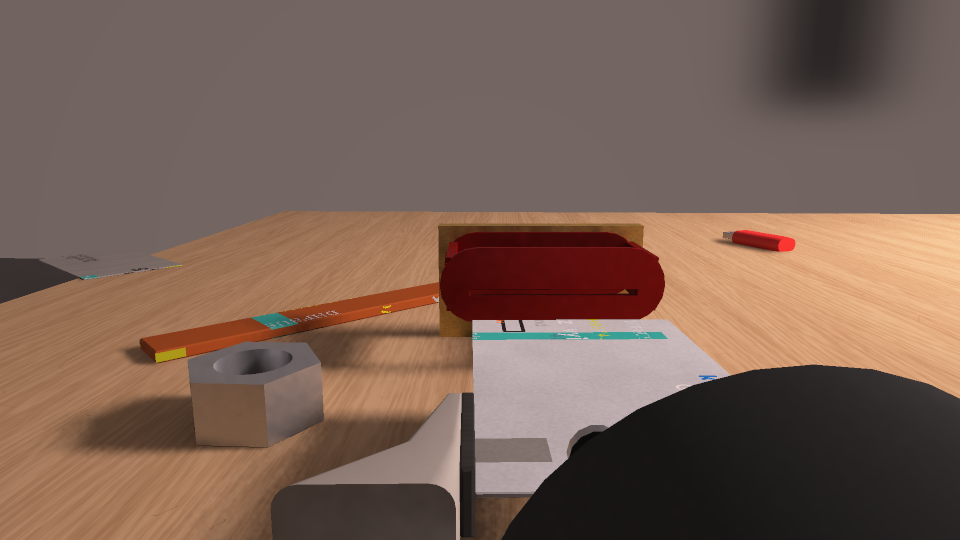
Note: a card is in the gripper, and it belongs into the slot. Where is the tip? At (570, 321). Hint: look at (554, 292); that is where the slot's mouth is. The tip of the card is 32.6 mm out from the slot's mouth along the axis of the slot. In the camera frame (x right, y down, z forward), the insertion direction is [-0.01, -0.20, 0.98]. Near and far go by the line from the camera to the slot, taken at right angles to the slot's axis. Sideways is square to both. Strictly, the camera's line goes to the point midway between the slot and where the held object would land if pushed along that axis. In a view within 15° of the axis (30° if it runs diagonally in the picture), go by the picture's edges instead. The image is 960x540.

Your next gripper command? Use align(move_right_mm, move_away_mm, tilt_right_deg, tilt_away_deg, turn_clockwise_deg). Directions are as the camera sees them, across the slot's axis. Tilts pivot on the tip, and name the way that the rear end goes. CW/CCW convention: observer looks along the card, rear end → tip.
align(-0.1, 0.0, 0, 0, 0)
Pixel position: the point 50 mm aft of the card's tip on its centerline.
(610, 392)
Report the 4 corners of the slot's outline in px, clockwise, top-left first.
(472, 290), (635, 289), (635, 295), (472, 295)
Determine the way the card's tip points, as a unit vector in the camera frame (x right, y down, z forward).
[-0.02, -0.20, 0.98]
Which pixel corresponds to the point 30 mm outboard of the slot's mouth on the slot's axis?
(568, 318)
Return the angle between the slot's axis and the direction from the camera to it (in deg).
16°
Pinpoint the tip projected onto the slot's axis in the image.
(569, 321)
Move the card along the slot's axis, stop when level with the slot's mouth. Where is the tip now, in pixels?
(554, 292)
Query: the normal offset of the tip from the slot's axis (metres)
0.0001 m
